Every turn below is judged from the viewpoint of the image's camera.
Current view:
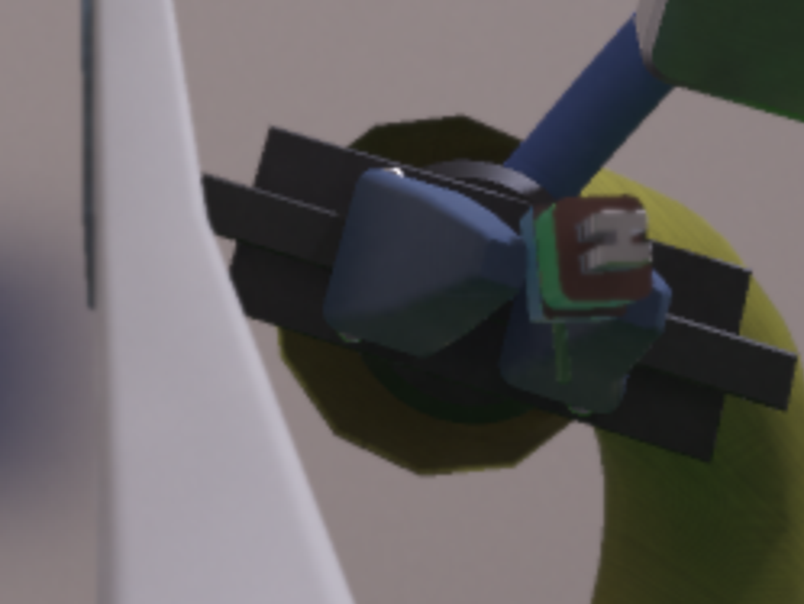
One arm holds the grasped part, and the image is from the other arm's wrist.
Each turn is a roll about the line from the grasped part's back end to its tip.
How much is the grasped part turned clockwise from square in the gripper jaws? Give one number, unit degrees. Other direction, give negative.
-19.3
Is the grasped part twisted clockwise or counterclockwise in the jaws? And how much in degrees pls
19.3° counterclockwise
